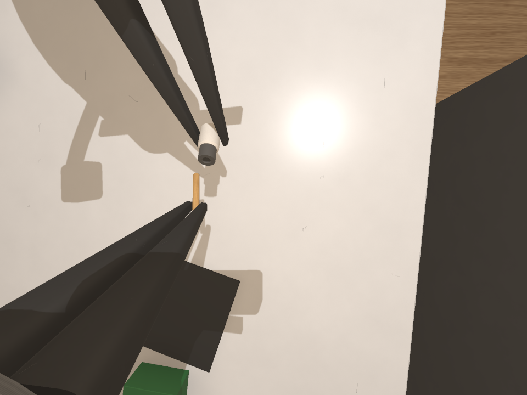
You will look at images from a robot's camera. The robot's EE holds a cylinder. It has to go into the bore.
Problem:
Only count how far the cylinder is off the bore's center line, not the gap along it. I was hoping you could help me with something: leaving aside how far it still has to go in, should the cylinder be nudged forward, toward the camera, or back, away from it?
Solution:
forward
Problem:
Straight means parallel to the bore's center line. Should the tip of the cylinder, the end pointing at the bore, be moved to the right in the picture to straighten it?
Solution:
Yes
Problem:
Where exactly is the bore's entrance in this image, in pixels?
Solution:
(206, 160)
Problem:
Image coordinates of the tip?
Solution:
(196, 174)
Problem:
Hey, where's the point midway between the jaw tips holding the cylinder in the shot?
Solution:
(197, 205)
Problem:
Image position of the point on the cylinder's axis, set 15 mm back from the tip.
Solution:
(196, 191)
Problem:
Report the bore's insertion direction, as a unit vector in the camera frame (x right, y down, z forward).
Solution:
[0.01, -0.89, 0.46]
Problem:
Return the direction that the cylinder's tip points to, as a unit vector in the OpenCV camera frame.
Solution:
[-0.12, -0.88, 0.45]
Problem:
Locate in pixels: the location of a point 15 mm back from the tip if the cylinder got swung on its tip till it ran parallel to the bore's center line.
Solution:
(193, 191)
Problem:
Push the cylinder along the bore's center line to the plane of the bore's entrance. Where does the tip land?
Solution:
(196, 173)
